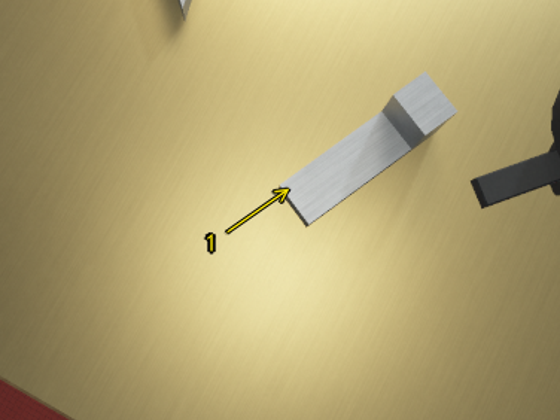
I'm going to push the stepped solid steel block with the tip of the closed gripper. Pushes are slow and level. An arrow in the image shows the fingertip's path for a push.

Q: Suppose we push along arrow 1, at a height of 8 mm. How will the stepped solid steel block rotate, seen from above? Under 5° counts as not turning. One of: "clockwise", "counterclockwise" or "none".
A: none
